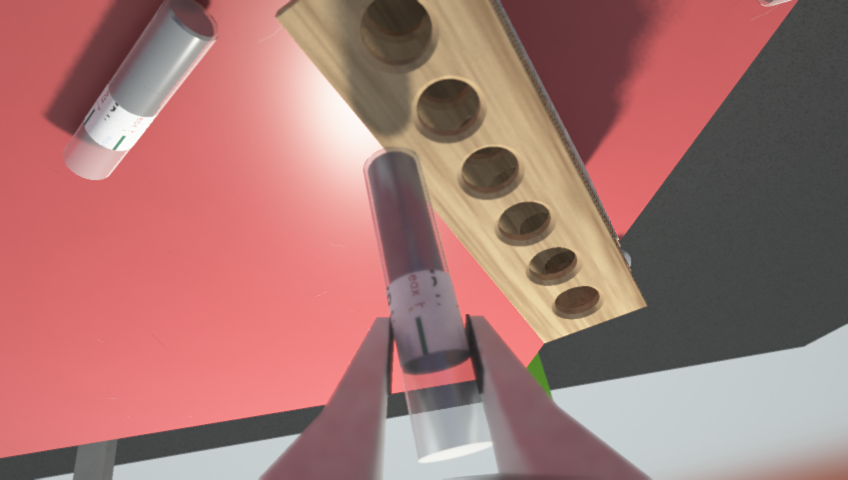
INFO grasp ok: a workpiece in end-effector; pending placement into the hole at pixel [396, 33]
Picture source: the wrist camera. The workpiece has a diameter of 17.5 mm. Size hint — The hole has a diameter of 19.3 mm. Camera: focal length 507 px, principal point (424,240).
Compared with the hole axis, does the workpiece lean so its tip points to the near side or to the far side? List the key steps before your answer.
Tip at (391,164)
50 mm back along its center line: (425,316)
If it were straight, that would be at (389,291)
The difference has a component of 34.1 px to the far side
At about 2.6 px/mm, that's 34.1 / 2.6 = 13.1 mm
Its rear end leans asin(13.1 / 50) = 15° that way, so its tip points to the near side
Final answer: near side

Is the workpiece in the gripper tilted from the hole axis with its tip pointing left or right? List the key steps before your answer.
Tip at (391,164)
50 mm back along its center line: (425,316)
If it were straight, that would be at (389,291)
The difference has a component of 37.3 px right
At about 4.12 px/mm, that's 37.3 / 4.12 = 9.1 mm
Its rear end leans asin(9.1 / 50) = 10° that way, so its tip points left
Final answer: left

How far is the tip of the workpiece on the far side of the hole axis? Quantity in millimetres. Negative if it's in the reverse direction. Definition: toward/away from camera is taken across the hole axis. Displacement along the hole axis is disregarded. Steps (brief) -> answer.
Tip at (391,164), hole at (396,33)
Gap along the axis ≈ 8.8 mm
Pushed straight in, it lands at (391,147)
Its miss has a component of 113.1 px to the far side
Scale that way ≈ 3.16 px/mm
Offset = 113.1 / 3.16 = 35.8 mm
Final answer: 35.8

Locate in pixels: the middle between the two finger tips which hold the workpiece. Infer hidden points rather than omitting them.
(429,324)

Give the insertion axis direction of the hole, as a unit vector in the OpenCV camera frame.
[-0.04, -0.69, 0.72]

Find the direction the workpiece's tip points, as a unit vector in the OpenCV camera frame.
[-0.21, -0.85, 0.49]

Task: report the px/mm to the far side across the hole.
3.8

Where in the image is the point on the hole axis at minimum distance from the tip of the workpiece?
(396,47)
